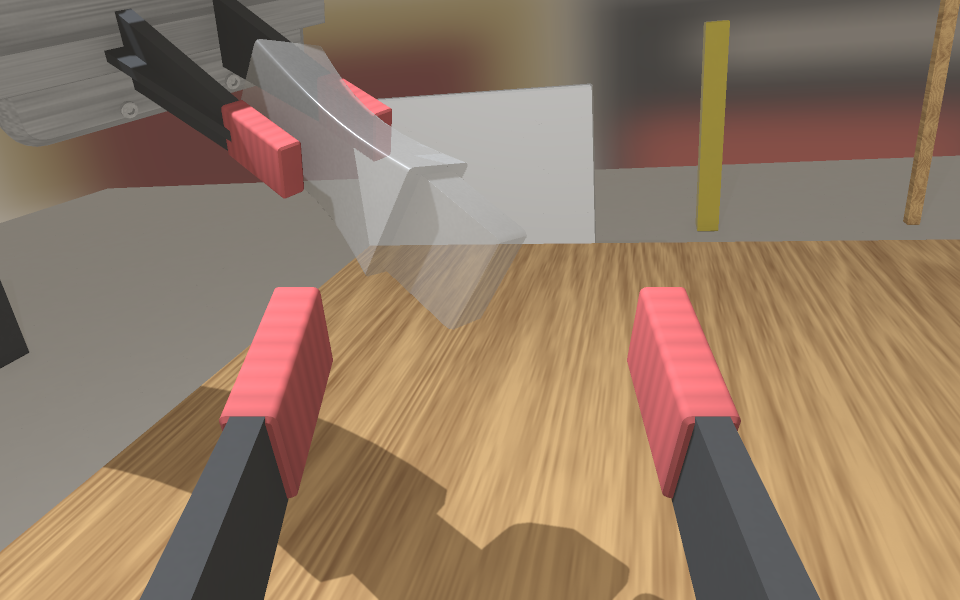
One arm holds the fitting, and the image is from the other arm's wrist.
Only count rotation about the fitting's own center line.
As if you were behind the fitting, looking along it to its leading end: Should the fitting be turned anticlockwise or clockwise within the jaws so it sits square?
clockwise

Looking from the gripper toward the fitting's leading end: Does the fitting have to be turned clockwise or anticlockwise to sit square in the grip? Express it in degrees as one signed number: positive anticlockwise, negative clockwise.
-18

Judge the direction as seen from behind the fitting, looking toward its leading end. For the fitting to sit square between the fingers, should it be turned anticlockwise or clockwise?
clockwise

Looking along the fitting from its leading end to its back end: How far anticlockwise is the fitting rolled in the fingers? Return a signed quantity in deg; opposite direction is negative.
-18
